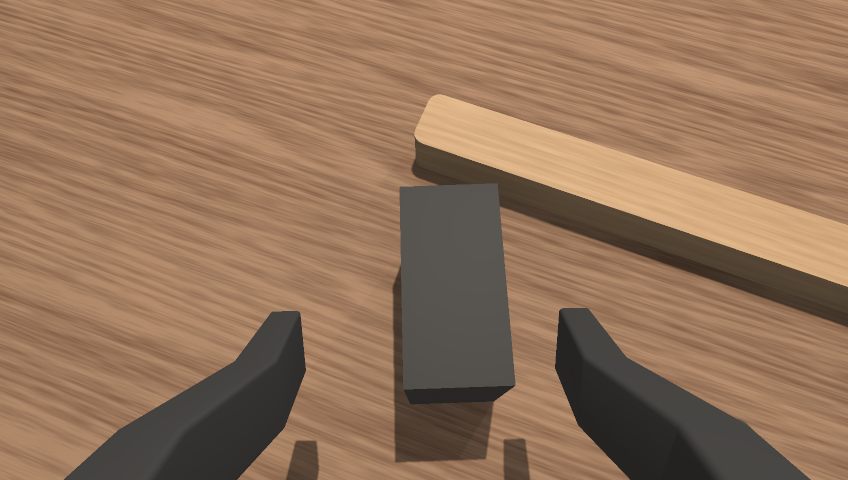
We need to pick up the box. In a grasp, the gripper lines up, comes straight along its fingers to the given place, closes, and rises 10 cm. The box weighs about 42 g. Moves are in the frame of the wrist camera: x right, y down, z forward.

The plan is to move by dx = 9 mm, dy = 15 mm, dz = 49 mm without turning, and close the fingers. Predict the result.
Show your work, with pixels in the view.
Open fingertips: [354, 357] and [548, 355]
Their height above the table: 37 mm
Way in: clear.
The fingers overlap it by 31 mm from their tips.
Width at the pads: 35 mm
Once gripped, the pads press on it head-on.
Weight: about 42 g
Center of mass: [450, 302]
The pads can hold that.
Answer: It's held firmly, and lifts cleanly.

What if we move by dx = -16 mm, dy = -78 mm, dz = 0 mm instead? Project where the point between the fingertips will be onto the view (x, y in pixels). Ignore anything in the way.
[374, 69]

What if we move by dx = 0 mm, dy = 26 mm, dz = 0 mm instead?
[429, 432]

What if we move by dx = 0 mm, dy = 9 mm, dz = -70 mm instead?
[434, 476]

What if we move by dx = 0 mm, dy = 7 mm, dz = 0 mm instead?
[429, 364]

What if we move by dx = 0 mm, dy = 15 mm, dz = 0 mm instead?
[429, 394]

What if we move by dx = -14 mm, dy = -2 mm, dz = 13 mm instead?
[384, 327]

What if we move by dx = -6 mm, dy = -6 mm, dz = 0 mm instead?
[407, 320]

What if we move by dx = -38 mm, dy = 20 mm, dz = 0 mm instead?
[296, 412]
